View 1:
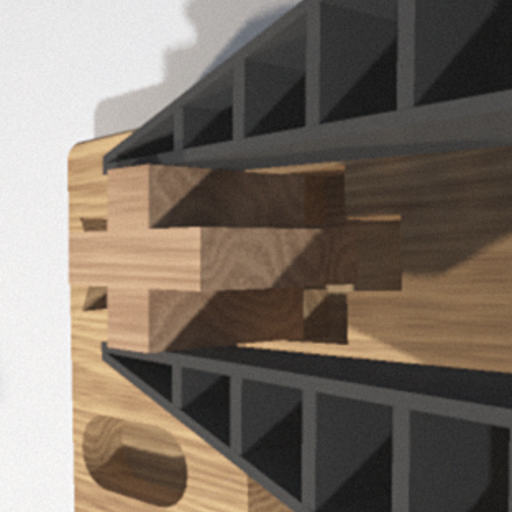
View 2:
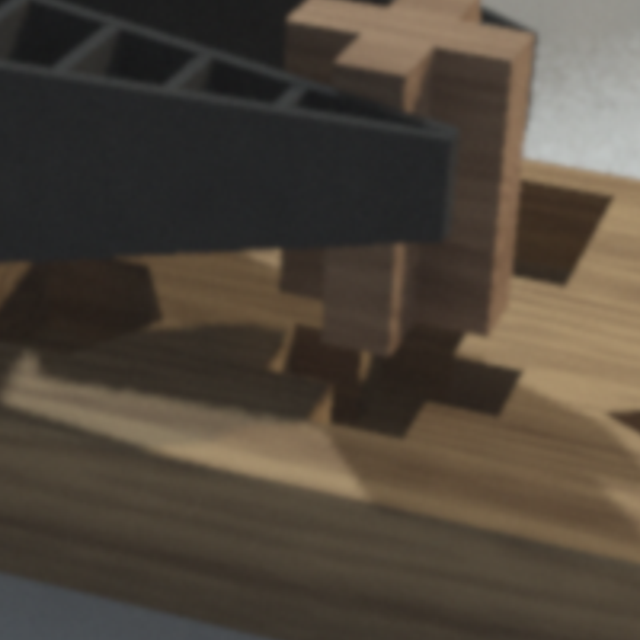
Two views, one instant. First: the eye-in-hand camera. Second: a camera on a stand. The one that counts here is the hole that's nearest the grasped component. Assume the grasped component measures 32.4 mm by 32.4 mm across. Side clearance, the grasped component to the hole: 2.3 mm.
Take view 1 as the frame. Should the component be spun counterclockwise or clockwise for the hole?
Counterclockwise
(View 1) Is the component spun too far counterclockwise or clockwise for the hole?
Clockwise
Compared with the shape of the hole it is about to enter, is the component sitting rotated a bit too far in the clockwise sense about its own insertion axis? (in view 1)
Yes
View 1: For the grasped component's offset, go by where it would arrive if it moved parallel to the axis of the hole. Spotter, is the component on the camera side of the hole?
Yes
